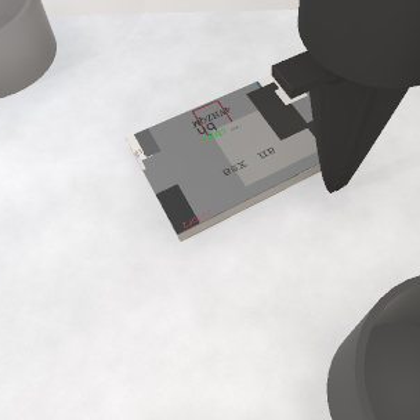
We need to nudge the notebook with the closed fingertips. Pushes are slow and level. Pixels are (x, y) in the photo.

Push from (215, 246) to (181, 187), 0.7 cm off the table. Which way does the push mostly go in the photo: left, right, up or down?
up

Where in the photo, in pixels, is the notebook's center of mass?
(239, 146)

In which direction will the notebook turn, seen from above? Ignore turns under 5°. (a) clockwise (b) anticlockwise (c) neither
a
